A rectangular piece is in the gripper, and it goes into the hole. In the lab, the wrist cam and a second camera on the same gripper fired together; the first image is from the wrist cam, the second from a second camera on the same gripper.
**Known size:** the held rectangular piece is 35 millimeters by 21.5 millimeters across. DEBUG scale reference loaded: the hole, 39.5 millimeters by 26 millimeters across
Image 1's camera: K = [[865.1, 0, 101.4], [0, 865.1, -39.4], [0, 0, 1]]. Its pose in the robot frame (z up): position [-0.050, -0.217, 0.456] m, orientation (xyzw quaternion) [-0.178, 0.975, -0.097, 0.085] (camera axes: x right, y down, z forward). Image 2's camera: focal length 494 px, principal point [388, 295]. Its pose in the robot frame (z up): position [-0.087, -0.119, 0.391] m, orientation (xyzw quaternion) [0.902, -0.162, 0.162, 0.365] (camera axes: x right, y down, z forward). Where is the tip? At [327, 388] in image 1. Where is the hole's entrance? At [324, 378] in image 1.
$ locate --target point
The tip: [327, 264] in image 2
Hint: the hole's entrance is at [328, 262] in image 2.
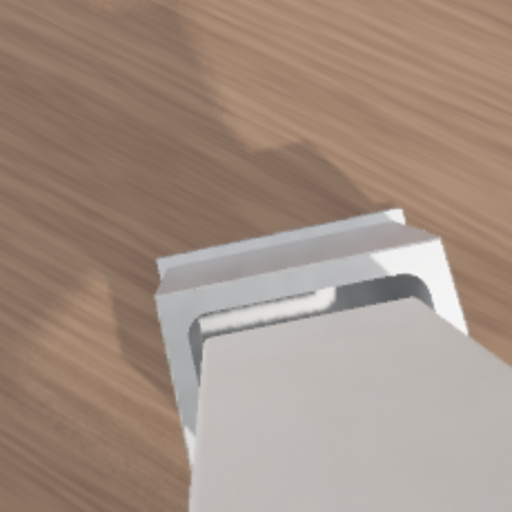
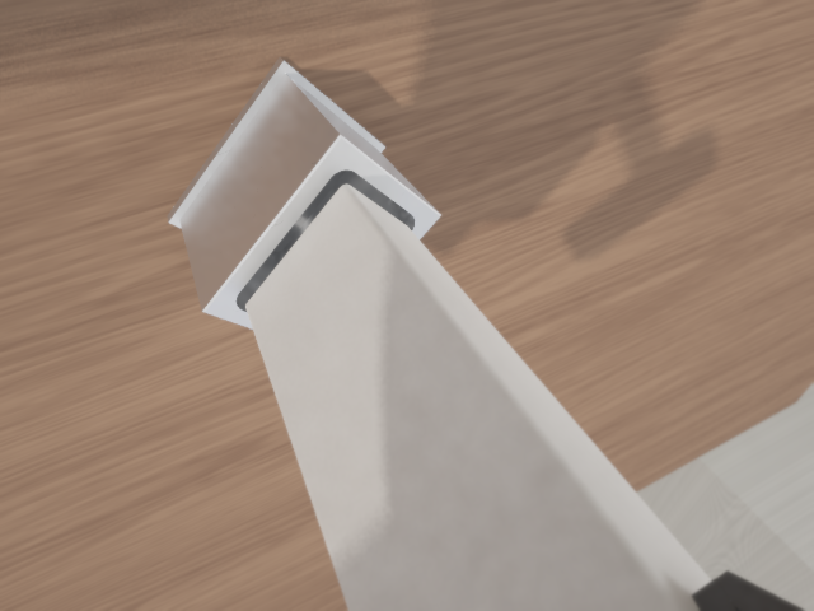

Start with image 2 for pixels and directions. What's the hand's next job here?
It's lined up and straight, so push it straight in.
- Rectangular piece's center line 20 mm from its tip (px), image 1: [344, 427]
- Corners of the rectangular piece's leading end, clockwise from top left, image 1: [210, 344], [413, 303], [449, 434], [239, 473]
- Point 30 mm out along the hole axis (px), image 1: [351, 437]
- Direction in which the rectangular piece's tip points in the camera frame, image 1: [0.13, 0.22, 0.97]
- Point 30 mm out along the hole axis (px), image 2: [381, 352]
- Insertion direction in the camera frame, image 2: [-0.41, -0.61, 0.68]
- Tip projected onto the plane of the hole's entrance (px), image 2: [325, 260]
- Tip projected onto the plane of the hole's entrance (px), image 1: [325, 385]
